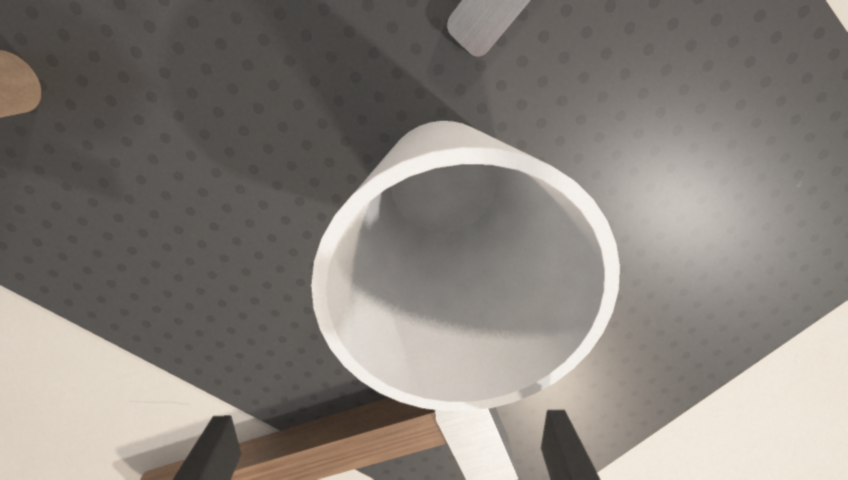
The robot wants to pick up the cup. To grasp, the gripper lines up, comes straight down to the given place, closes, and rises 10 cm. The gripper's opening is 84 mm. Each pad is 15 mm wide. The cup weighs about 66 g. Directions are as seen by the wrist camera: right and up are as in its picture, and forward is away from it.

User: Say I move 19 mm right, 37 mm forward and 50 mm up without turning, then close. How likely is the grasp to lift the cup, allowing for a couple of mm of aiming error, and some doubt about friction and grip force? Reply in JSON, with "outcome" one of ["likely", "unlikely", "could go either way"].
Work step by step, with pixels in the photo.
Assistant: Open fingertips: (334, 250) and (568, 247)
Their height above the table: 48 mm
Way in: clear.
The fingers overlap it by 48 mm from their tips.
Width at the pads: 68 mm
Once gripped, the pads press on it about 10° from head-on.
Weight: about 66 g
Center of mass: (450, 221), 10 mm horizontally from the middle of where it's gripped
The pads can hold that.
Answer: {"outcome": "likely"}

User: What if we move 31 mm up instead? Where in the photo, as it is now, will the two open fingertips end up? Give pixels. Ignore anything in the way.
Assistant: (236, 320) and (543, 316)

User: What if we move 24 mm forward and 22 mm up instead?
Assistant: (268, 335) and (523, 331)
